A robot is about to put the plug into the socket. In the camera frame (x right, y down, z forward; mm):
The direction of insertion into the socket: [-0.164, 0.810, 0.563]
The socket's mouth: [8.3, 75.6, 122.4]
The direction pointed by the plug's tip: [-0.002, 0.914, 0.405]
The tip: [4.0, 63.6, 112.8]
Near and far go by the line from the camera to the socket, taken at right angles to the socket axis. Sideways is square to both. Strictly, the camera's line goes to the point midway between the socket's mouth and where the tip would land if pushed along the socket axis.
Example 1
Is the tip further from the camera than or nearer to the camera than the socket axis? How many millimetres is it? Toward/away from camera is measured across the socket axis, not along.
nearer, 4 mm

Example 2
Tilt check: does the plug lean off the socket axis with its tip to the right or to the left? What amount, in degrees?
right, 13°

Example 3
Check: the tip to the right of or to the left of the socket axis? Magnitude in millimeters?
left, 6 mm

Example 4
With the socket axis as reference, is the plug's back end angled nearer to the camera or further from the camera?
further
